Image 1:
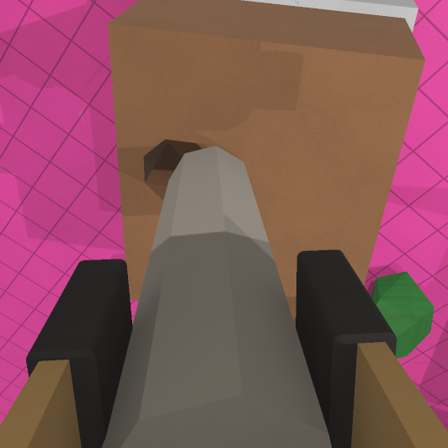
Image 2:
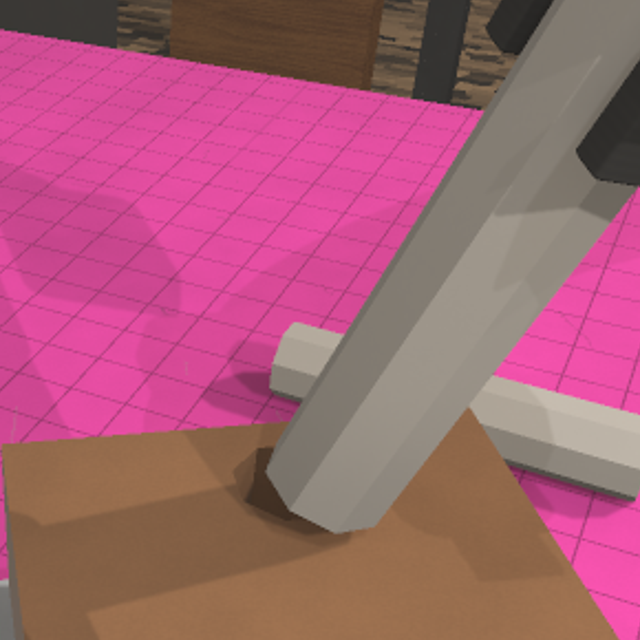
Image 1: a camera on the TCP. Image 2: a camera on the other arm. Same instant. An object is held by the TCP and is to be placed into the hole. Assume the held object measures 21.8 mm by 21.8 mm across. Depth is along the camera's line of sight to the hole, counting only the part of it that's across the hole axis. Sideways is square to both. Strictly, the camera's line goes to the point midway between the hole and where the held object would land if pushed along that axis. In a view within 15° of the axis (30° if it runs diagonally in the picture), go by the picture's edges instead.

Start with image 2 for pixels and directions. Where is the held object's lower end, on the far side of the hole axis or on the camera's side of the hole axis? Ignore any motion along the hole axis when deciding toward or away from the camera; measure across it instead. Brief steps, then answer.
Image 2: tip at (324, 483), hole at (294, 481)
Image 1: tip at (210, 186), hole at (180, 174)
Let g be the gap along the axis, d the offset away from image 2's camera, and s the offset to the right in image 2
s ≈ 5.6 mm
In image 2 it looks 0.2 mm out along the axis: 0.78 g + 0.62 d - 0.01 s = 0.2
In image 1 it looks 8.9 mm across the axis (right is positive): -1.0 d = 8.9
Solving: g = 7.4 mm, d = -8.9 mm
=> camera's side
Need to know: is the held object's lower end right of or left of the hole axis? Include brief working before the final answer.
Tip at (324, 483), hole at (294, 481)
Gap along the axis ≈ 7.5 mm
Pushed straight in, it lands at (319, 514)
Its miss has a component of 30.1 px right
Scale that way ≈ 5.38 px/mm
Offset = 30.1 / 5.38 = 5.6 mm
=> right
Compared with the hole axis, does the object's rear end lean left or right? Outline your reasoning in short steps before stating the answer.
Tip at (324, 483)
50 mm back along its center line: (471, 273)
If it were straight, that would be at (366, 235)
The difference has a component of 110.1 px right
At about 6.73 px/mm, that's 110.1 / 6.73 = 16.4 mm
Its rear end leans asin(16.4 / 50) = 19° that way, so its tip points left
=> right
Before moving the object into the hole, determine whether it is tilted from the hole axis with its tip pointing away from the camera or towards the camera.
away
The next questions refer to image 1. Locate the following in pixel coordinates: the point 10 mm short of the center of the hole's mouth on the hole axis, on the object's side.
(172, 192)
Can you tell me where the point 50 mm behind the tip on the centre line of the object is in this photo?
(212, 256)
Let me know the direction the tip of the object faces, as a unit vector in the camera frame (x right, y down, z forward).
[-0.08, -0.31, 0.95]
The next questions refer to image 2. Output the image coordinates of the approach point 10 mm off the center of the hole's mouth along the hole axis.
(300, 439)
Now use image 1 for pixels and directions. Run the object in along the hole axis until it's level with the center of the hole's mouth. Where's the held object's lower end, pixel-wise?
(214, 173)
